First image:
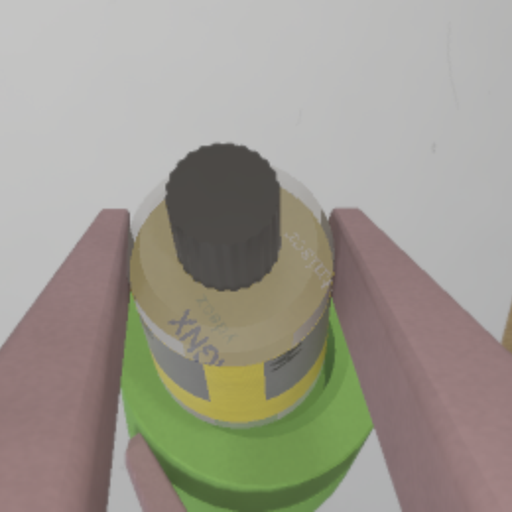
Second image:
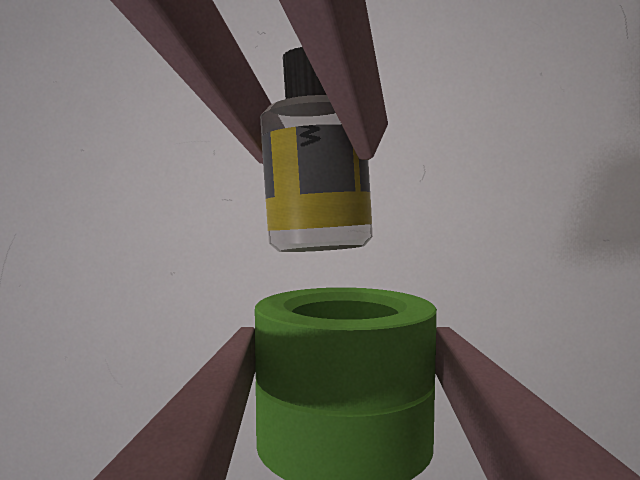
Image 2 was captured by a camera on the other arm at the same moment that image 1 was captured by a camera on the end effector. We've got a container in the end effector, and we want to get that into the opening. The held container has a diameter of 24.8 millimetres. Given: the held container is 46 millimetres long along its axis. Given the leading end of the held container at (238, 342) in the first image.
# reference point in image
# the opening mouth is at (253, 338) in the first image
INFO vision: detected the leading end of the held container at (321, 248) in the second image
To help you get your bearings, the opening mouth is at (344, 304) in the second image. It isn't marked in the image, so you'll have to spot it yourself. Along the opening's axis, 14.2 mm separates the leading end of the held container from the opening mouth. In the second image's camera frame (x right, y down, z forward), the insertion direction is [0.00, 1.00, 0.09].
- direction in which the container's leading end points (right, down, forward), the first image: [0.09, 0.60, 0.79]
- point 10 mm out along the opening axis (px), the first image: (257, 315)
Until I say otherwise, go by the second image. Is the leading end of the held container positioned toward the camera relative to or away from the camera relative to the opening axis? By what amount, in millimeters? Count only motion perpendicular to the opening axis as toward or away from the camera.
toward, 3 mm
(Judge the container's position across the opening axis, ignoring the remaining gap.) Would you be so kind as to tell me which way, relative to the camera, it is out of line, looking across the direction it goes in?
Toward the camera
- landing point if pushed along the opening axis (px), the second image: (321, 306)
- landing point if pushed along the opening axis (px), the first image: (234, 374)
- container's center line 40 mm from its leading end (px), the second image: (310, 79)
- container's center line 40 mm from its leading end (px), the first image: (225, 216)
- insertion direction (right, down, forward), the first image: [0.00, 0.60, 0.80]
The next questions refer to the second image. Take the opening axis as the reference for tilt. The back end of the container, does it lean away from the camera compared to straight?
Yes
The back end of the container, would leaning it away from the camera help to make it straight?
No
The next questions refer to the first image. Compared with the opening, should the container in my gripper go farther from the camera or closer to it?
It should go farther from the camera.
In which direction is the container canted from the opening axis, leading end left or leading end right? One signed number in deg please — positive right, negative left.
5
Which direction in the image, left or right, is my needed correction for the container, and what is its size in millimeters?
Right, 2 mm
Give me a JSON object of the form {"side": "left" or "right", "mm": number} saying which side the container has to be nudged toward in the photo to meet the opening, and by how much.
{"side": "right", "mm": 2}
